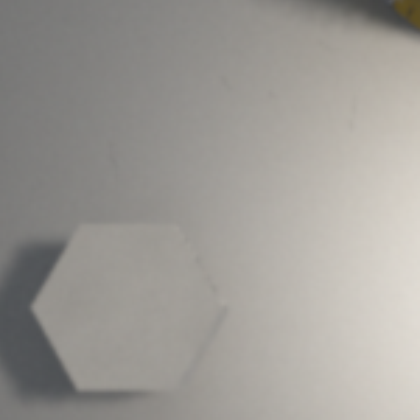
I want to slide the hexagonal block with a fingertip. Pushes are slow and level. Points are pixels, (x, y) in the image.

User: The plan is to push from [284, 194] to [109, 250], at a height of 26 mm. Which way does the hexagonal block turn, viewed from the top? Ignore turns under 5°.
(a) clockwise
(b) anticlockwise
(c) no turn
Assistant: b
